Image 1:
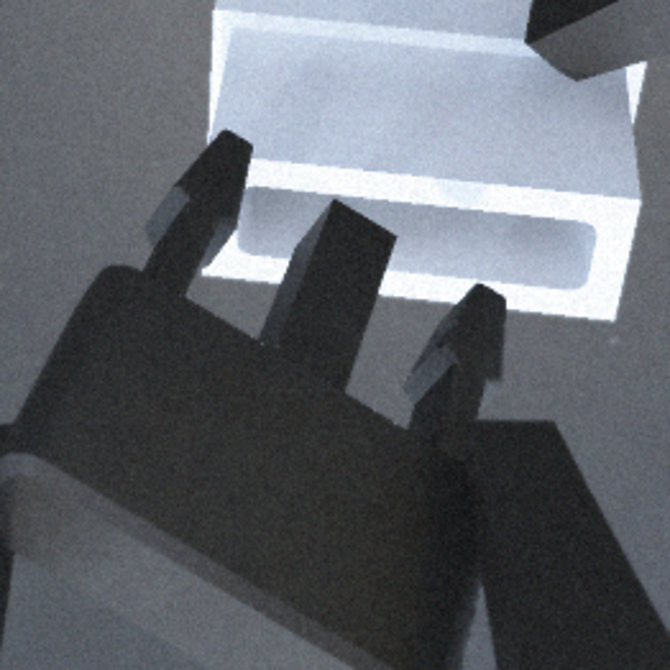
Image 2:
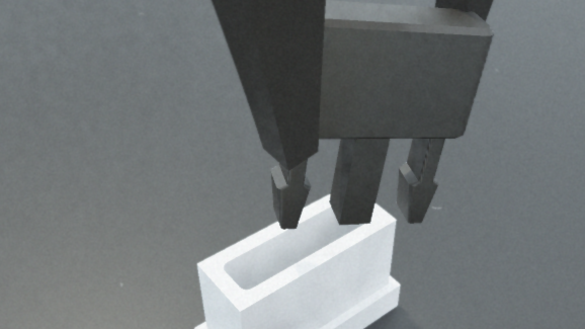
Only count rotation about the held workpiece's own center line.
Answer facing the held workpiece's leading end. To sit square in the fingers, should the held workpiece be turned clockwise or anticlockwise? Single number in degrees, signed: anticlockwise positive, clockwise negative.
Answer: -27
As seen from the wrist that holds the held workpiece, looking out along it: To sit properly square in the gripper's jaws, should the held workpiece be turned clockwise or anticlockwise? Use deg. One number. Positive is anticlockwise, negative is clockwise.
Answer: 27
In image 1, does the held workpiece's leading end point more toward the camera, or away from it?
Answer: Away
